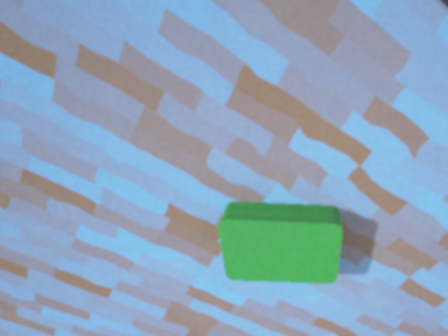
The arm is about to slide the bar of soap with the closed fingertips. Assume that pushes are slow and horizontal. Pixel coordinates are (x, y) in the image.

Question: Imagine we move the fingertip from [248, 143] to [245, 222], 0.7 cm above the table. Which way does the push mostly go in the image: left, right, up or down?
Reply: down

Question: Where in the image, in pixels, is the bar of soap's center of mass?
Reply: [282, 244]

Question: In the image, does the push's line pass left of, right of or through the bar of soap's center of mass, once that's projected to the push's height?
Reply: Left of it

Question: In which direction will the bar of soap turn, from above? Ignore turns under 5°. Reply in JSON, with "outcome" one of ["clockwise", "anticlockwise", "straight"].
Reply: {"outcome": "anticlockwise"}
